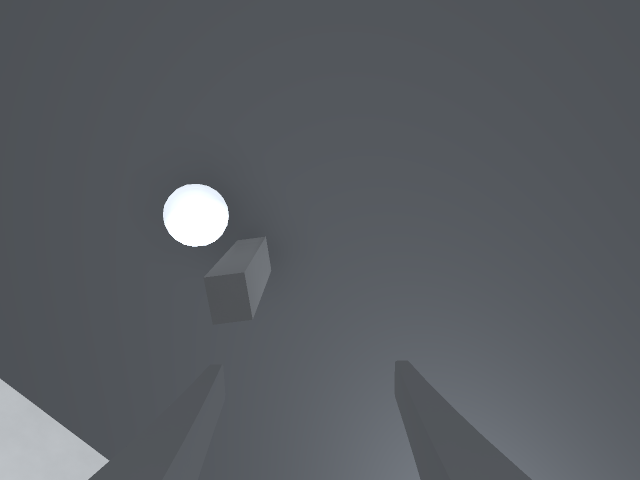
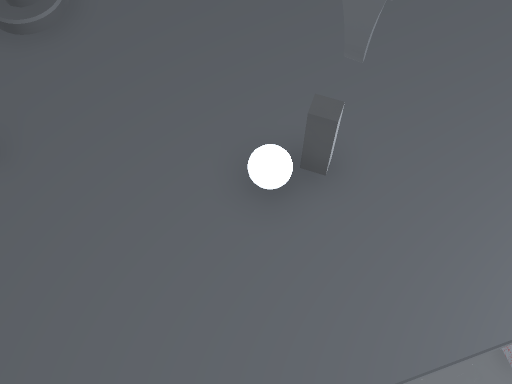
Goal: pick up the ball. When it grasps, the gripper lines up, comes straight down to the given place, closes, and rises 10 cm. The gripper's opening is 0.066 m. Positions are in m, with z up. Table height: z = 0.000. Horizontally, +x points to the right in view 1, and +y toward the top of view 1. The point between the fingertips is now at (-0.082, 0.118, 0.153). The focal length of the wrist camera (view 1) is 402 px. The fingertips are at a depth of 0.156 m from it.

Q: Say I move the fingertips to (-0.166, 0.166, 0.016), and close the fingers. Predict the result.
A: It's held firmly, and lifts cleanly.

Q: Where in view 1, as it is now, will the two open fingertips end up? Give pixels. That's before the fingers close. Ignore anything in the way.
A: (143, 210) and (238, 208)
